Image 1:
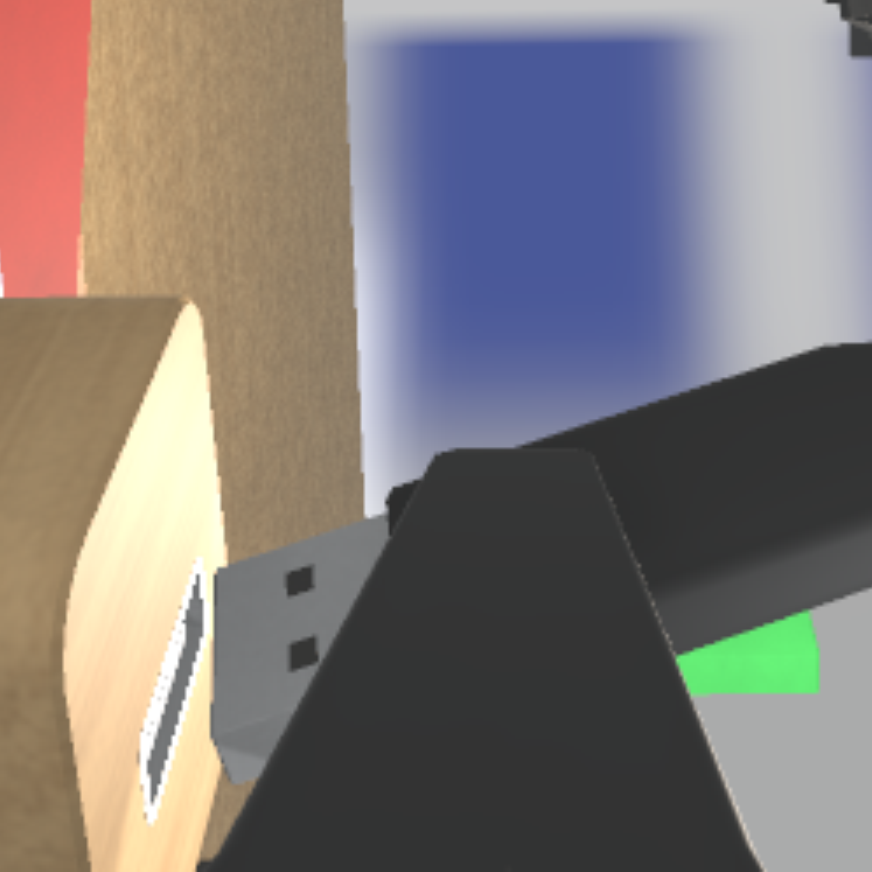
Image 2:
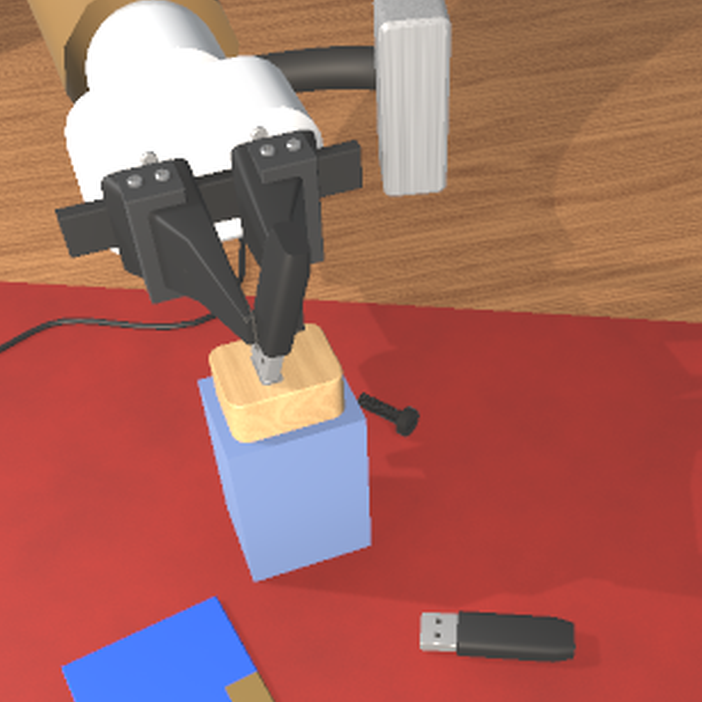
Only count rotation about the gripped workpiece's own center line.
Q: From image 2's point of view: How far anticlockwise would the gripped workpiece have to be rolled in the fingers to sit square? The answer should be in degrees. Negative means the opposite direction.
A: -3

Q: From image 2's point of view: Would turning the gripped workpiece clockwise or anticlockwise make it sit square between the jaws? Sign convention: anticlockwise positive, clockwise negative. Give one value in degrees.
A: -3

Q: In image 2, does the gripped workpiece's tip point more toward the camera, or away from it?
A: away
